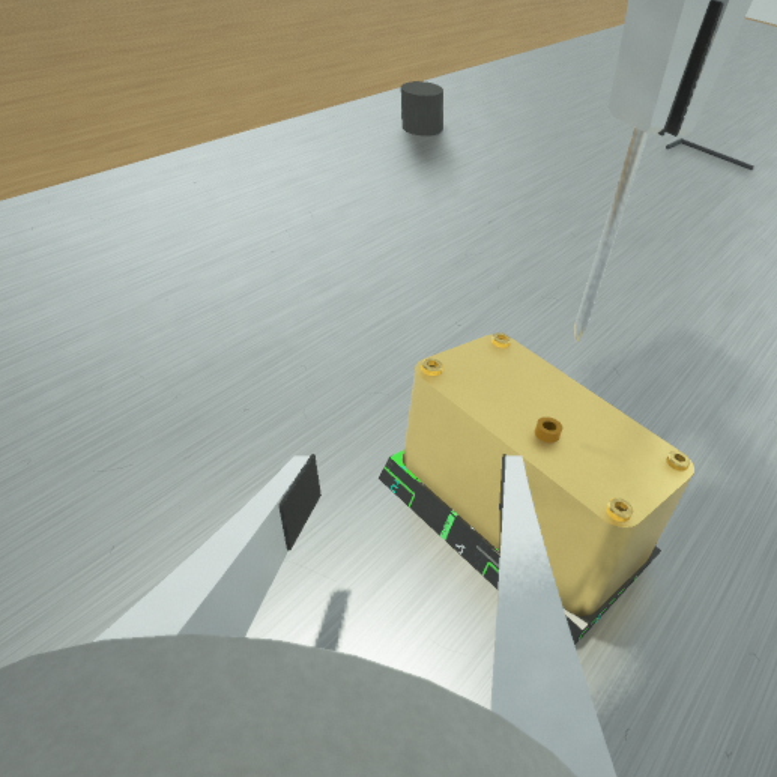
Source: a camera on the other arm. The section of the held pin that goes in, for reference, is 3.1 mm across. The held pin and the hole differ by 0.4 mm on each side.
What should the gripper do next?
It's lined up and straight, so push it straight in.

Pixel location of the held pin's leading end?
(575, 342)

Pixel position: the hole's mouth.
(549, 425)

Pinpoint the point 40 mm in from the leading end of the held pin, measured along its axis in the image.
(624, 185)

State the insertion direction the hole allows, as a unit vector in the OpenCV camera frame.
[-0.22, 0.78, 0.58]

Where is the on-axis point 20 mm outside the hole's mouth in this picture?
(568, 366)

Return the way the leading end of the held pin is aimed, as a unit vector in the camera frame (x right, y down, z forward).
[-0.21, 0.78, 0.58]

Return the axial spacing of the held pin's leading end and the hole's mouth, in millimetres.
27 mm

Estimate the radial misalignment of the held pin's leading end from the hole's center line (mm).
0 mm
